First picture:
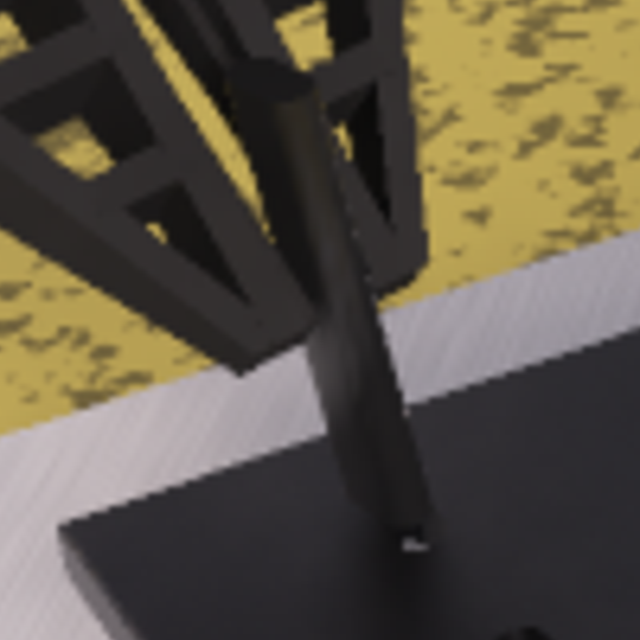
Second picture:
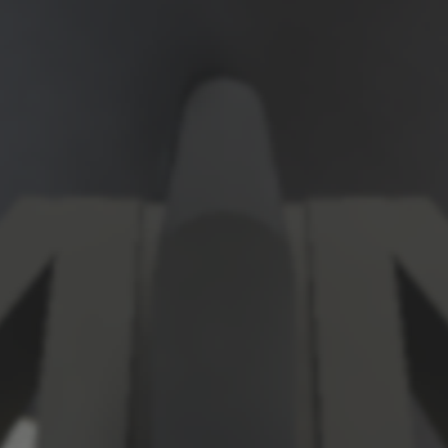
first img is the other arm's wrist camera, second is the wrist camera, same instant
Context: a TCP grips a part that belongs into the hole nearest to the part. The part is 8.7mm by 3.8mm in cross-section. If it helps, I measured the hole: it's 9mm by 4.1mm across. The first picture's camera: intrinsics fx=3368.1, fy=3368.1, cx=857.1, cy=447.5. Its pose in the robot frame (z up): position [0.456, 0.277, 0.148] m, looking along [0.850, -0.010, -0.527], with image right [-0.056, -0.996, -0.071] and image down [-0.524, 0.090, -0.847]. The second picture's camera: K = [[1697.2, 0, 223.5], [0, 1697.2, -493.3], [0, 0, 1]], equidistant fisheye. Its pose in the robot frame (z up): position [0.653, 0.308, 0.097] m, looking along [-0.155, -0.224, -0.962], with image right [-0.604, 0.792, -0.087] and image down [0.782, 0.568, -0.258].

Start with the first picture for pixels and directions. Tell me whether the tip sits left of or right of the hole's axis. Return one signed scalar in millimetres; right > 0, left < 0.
-1.1

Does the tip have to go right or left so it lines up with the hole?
right

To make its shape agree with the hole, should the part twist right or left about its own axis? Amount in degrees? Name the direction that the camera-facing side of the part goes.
left, 11°
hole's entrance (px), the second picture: [203, 159]
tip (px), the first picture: [389, 501]
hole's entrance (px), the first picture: [407, 516]
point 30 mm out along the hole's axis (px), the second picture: [106, 274]

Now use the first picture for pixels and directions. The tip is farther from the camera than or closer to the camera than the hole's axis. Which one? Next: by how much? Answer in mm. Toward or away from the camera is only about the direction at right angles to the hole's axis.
closer, 0.3 mm

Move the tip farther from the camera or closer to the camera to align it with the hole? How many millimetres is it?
farther, 0.3 mm
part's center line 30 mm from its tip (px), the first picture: [288, 146]
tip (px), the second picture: [223, 169]
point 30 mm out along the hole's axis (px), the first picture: [346, 153]
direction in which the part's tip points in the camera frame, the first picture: [0.15, 0.82, 0.55]

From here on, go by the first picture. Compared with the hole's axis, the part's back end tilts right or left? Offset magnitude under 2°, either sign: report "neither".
left
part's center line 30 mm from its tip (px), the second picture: [223, 321]
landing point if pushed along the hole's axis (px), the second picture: [227, 165]

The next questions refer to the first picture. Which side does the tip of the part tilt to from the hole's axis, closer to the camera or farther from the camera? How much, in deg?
farther, 1°

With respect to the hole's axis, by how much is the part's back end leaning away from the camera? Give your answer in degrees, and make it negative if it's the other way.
-1
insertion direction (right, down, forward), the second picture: [0.09, 0.26, 0.96]
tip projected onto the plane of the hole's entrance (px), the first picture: [393, 521]
